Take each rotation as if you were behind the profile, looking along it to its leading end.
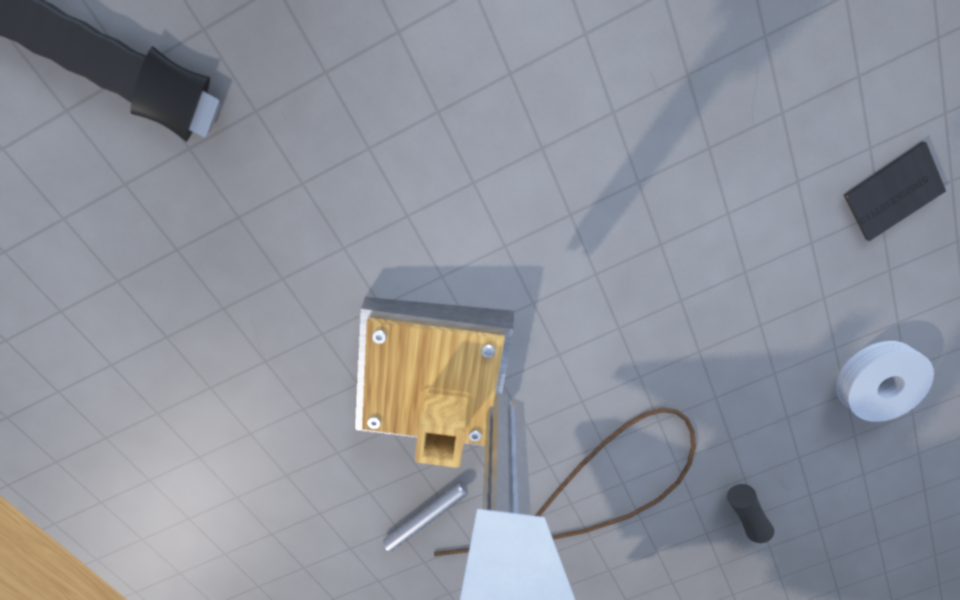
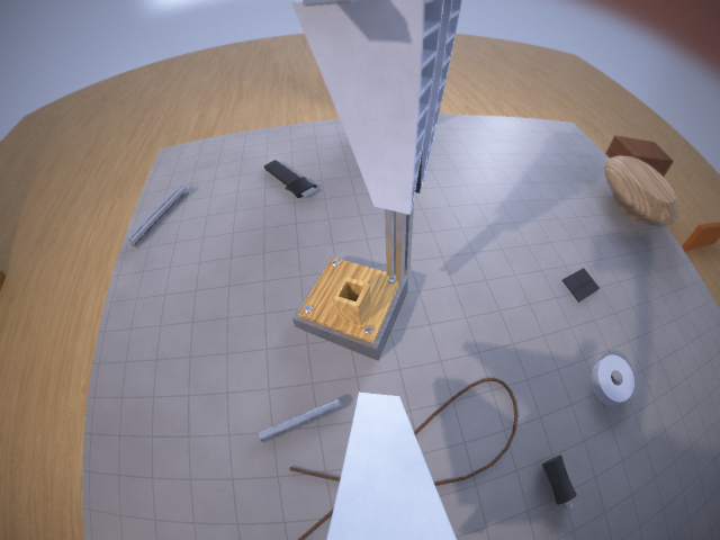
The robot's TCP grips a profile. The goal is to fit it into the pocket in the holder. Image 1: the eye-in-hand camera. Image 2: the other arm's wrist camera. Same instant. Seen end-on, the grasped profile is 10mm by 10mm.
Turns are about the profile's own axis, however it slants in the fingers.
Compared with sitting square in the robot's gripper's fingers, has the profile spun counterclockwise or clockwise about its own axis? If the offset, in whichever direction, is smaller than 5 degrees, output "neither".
clockwise
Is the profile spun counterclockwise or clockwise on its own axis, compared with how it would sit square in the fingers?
clockwise
